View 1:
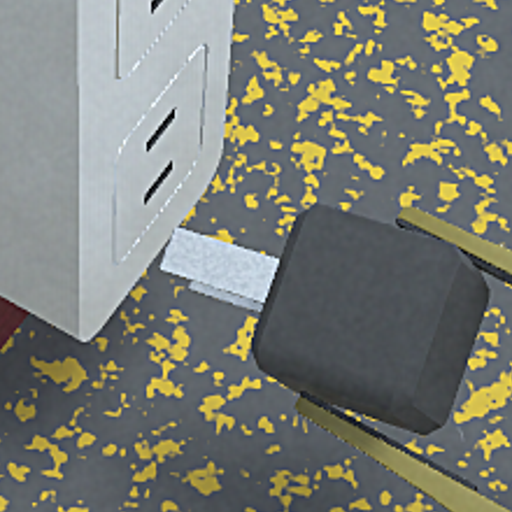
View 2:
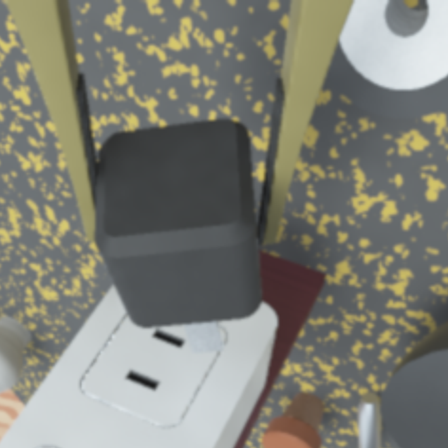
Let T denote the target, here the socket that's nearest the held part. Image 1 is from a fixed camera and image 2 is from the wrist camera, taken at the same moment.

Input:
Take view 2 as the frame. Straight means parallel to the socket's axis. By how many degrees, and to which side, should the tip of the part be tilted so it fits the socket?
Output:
9° to the left

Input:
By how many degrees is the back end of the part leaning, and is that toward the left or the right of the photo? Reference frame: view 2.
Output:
9°, toward the left.

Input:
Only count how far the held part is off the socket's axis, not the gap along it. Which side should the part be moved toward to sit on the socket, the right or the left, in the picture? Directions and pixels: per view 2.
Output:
left

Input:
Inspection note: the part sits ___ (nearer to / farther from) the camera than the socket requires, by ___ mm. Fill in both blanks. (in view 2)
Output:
Farther from, 2 mm

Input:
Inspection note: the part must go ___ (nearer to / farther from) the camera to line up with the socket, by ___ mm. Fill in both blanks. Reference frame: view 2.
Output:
Nearer to, 2 mm

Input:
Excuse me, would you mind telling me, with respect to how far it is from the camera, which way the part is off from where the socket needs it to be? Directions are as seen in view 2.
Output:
Too far from the camera

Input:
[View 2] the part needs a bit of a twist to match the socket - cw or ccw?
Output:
cw

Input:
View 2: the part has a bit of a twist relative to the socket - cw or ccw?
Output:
ccw

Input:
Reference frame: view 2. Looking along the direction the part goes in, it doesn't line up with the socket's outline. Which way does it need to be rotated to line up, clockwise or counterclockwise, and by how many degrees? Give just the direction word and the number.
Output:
clockwise 26

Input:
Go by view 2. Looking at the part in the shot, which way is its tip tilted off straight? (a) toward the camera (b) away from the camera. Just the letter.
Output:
b

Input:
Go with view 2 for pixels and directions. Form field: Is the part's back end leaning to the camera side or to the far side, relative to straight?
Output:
The back end leans 7° to the camera side.

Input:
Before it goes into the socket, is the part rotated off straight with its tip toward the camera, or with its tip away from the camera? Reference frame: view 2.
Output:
It's rotated with its tip away from the camera.
